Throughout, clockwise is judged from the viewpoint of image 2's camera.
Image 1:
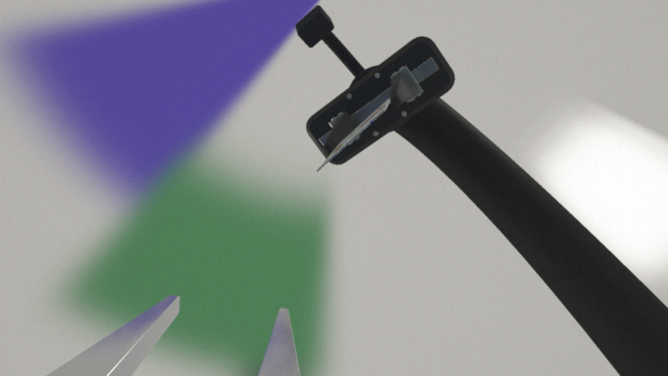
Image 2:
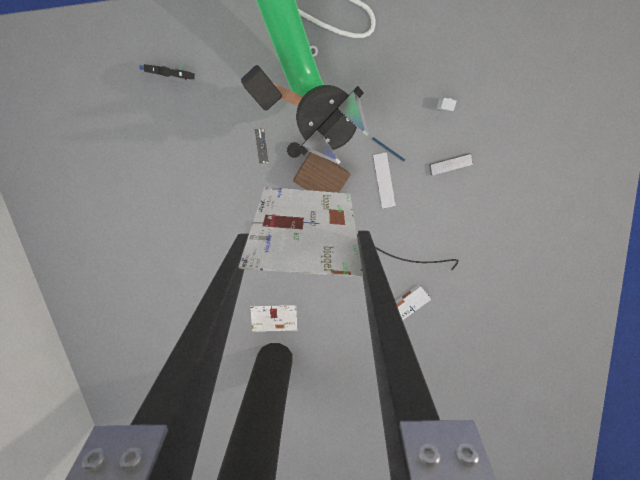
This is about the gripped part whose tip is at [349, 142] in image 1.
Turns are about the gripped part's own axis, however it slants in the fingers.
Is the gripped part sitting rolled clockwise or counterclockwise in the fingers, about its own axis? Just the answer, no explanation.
clockwise
